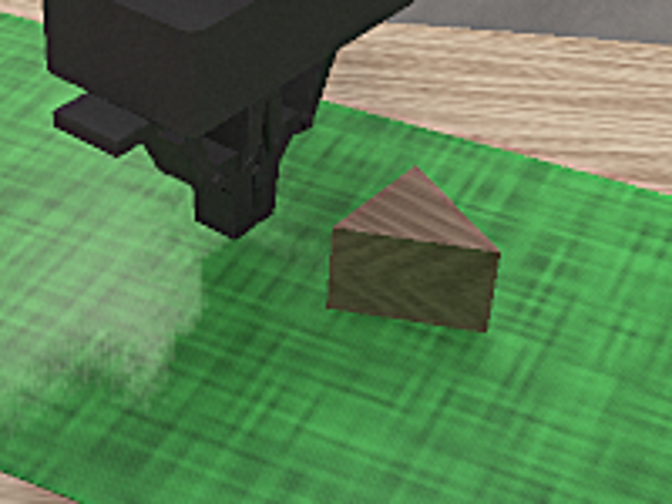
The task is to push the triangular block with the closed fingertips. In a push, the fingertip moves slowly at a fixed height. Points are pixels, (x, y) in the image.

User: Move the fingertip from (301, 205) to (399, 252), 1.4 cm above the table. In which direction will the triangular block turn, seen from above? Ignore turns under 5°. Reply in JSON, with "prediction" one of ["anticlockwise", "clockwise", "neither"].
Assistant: {"prediction": "neither"}
